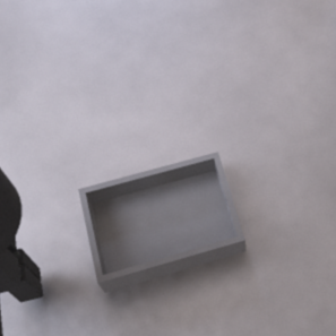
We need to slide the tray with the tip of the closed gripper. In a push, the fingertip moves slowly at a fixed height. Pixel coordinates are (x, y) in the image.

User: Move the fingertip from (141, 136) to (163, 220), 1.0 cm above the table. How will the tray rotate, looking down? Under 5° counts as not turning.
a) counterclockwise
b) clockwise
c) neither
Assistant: c
